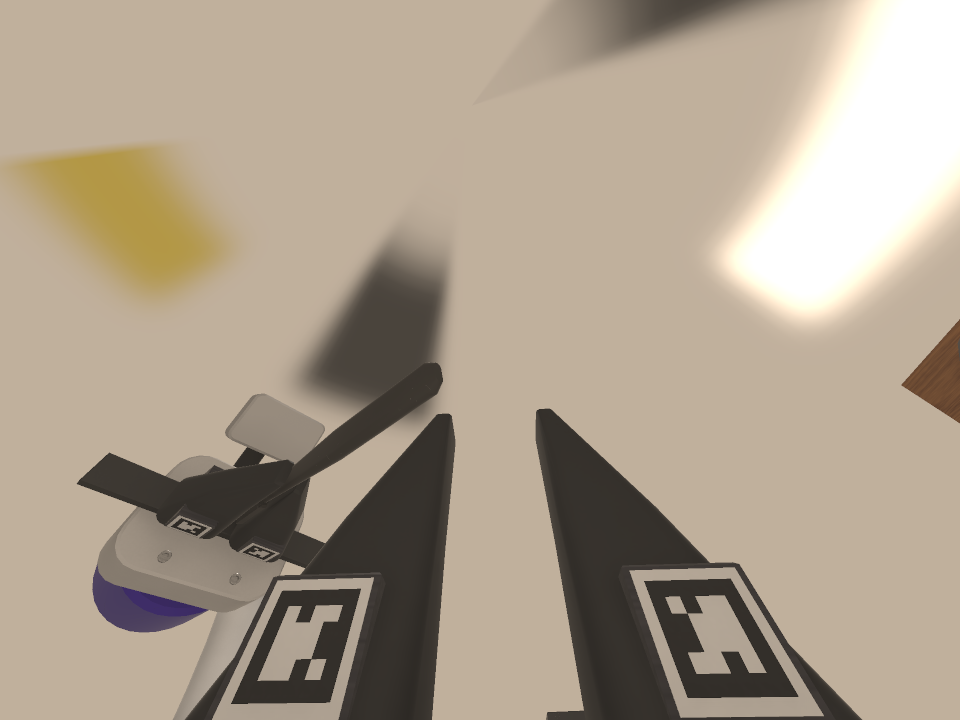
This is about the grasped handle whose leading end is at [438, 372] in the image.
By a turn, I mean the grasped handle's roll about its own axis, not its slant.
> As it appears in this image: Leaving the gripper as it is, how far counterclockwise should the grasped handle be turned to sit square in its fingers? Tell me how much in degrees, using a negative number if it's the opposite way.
-18.4
